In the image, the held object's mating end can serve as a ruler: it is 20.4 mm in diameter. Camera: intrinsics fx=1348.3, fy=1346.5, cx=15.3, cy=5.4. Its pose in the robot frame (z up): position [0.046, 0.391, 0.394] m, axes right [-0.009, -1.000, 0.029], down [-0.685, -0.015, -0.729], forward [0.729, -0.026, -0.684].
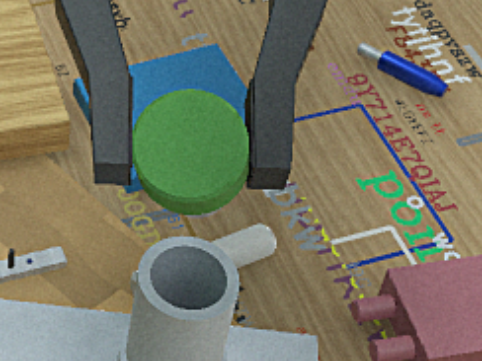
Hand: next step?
Swing the held object's upper end 6° right and 26° to the far side, pivoting on its tip. Shift the held object 2.3 mm right and 11.4 mm to the near side. Then guide it straight in.

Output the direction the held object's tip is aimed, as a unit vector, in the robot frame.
[0.39, -0.20, -0.90]

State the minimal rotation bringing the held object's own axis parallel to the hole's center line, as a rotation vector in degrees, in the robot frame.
[12, 23, 0]

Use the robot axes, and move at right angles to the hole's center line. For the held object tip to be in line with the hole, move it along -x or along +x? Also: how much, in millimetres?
11.6 mm -x

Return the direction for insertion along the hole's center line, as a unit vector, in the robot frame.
[0.00, 0.00, -1.00]
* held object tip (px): (197, 186)
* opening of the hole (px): (188, 277)
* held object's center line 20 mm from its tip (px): (193, 165)
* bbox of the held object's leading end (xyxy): [164, 155, 230, 218]
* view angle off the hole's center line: 36°
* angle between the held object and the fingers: 94°
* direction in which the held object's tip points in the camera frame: [0.17, 0.39, 0.90]
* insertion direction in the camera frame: [-0.03, 0.73, 0.68]
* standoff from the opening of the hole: 24.7 mm
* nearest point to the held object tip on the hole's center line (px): (199, 221)
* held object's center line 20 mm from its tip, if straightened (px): (206, 136)
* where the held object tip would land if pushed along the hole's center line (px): (186, 242)
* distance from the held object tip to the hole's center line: 11.6 mm
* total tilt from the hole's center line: 26°
